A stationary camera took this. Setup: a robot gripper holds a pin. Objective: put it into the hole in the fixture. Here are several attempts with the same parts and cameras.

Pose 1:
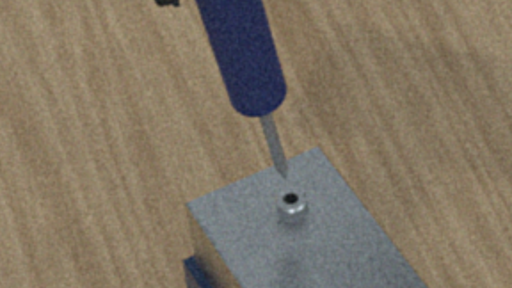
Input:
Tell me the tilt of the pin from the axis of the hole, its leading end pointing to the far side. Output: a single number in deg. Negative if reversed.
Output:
8.5
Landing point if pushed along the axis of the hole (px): (287, 203)

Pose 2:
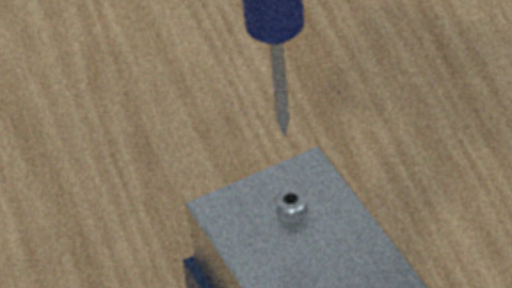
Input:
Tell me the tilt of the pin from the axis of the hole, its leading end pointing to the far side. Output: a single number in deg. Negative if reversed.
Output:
0.0
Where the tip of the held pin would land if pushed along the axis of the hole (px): (289, 194)

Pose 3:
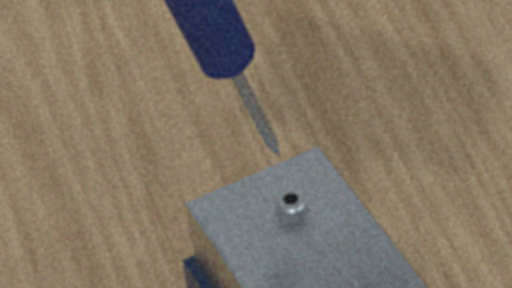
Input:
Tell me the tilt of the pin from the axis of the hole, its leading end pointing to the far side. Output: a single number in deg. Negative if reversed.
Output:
1.1
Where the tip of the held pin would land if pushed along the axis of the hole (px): (282, 198)

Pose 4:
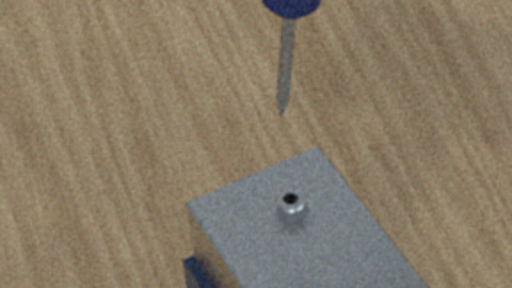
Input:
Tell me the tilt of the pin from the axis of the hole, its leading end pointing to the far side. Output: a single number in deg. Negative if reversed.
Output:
-1.4
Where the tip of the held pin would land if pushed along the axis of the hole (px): (287, 189)

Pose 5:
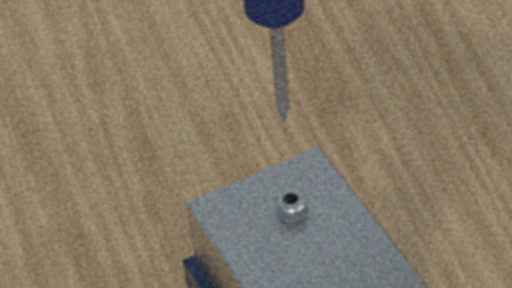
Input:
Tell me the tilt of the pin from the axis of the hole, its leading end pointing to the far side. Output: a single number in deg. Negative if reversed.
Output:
0.0
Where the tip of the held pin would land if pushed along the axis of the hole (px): (290, 198)

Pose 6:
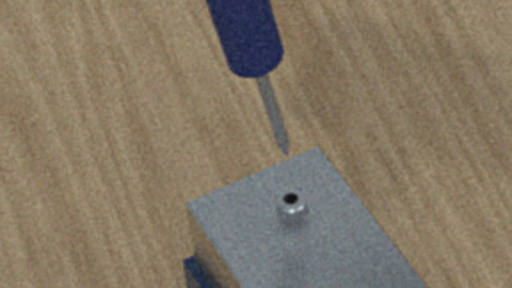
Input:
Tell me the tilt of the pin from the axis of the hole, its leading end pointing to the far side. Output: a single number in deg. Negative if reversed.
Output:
2.4
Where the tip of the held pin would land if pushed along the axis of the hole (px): (290, 192)

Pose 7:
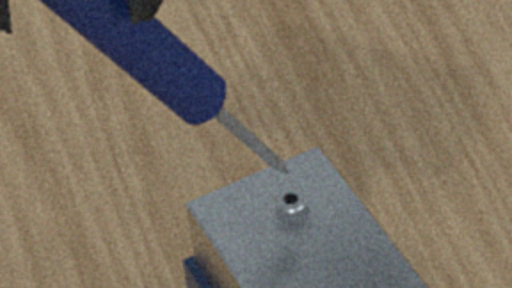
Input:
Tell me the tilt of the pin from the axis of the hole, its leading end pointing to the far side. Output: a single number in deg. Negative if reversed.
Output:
4.8
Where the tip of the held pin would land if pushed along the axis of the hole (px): (290, 198)

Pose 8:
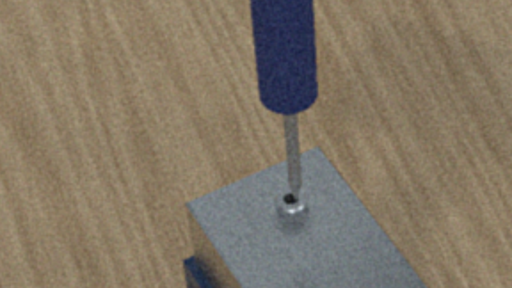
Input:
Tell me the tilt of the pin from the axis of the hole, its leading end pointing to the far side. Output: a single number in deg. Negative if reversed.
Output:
0.0
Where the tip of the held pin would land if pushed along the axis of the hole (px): (298, 228)
